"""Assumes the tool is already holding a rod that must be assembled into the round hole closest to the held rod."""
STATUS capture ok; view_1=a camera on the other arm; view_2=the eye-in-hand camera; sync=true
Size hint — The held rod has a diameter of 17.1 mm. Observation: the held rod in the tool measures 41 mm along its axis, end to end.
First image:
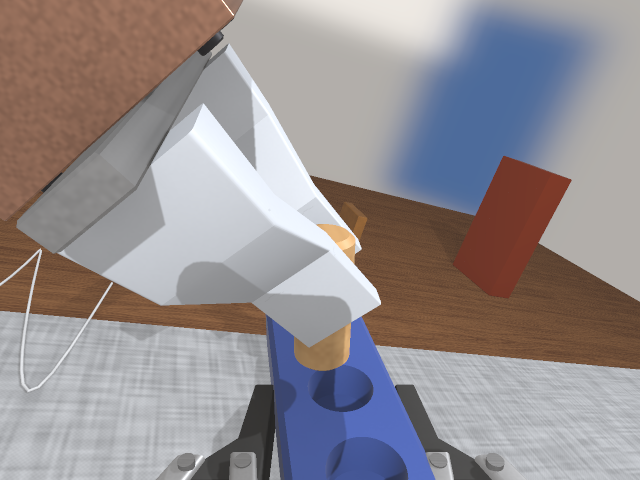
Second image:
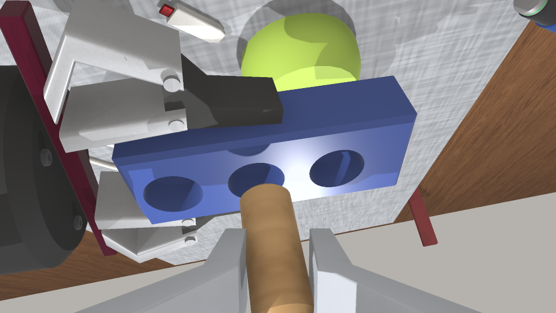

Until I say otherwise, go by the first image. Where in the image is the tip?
[321, 355]

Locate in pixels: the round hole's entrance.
[340, 386]

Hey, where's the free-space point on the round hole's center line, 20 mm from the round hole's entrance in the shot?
[342, 334]

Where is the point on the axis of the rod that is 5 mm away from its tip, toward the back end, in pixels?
[321, 342]

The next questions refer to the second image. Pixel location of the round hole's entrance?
[256, 182]

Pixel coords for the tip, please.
[264, 196]

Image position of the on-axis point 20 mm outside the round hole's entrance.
[263, 229]

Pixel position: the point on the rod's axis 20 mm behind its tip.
[273, 250]

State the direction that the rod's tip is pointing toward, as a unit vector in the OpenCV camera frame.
[-0.15, -0.73, 0.67]

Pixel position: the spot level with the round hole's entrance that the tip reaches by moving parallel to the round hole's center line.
[260, 170]

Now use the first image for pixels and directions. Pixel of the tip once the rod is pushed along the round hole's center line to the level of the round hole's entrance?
[321, 384]

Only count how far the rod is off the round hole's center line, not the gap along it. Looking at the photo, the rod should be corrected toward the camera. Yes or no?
Yes

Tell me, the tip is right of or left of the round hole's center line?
left

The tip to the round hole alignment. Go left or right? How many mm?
6.2 mm right

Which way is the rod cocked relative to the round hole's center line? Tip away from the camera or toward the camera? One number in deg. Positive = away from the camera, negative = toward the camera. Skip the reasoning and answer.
0

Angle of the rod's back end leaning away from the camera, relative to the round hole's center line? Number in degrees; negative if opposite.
0
